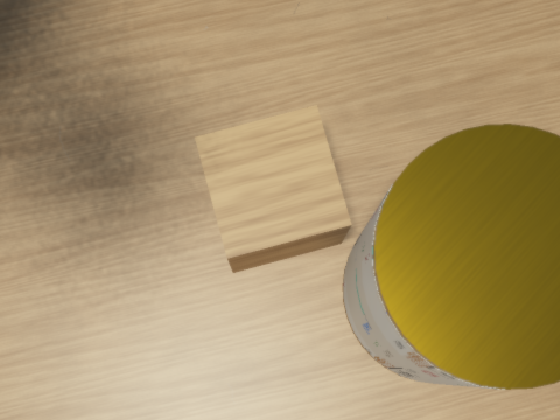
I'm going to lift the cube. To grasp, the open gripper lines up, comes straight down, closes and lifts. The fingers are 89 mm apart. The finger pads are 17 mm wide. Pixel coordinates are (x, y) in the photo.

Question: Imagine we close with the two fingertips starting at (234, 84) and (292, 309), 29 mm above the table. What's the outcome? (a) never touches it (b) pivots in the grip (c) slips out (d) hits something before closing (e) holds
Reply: e
